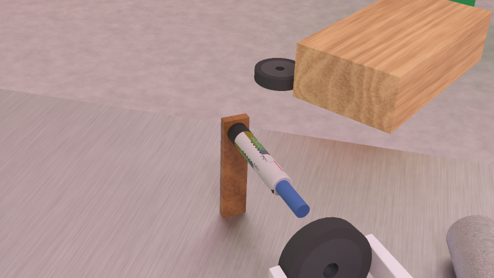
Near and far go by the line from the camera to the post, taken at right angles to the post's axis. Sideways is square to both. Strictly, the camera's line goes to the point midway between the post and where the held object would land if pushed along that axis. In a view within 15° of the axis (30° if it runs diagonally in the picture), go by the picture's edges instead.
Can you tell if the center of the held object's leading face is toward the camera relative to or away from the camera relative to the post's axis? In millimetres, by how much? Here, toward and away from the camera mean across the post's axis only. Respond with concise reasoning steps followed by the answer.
Leading end at (318, 258), post at (302, 211)
Gap along the axis ≈ 22.0 mm
Pushed straight on, it lands at (296, 229)
Its miss has a component of 10.4 px away from the camera
Scale that way ≈ 1.39 px/mm
Offset = 10.4 / 1.39 = 7.5 mm
Answer: 7.5 mm away
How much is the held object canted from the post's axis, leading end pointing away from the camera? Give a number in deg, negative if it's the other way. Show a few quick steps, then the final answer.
Leading end at (318, 258)
10 mm back along its center line: (329, 269)
If it were straight, that would be at (329, 272)
The difference has a component of 1.6 px toward the camera
At about 1.37 px/mm, that's 1.6 / 1.37 = 1.2 mm
Its tail end leans asin(1.2 / 10) = 7° that way, so its leading end points away from the camera
Answer: 7
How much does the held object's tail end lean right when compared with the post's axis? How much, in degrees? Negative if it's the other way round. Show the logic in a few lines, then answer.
Leading end at (318, 258)
10 mm back along its center line: (329, 269)
If it were straight, that would be at (329, 272)
The difference has a component of 1.5 px right
At about 2.21 px/mm, that's 1.5 / 2.21 = 0.7 mm
Its tail end leans asin(0.7 / 10) = 4° that way, so its leading end points left
Answer: 4
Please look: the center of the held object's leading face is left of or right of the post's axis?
Left
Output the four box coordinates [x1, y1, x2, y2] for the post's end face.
[295, 204, 309, 217]
